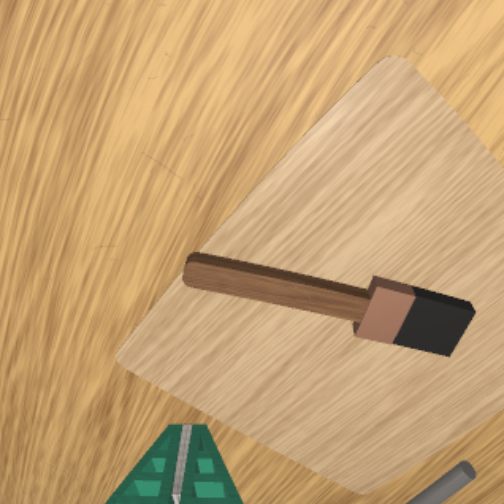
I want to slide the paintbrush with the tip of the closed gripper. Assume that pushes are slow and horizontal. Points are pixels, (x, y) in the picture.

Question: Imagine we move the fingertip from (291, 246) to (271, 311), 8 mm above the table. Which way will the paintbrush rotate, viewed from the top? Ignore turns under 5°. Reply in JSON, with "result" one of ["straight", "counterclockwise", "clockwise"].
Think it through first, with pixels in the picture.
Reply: In the picture, it goes mostly down.
The center of mass is at (356, 304).
The push's line passes left of the center of mass.
Pushing down, left of the center of mass, turns it counterclockwise.
Answer: {"result": "counterclockwise"}
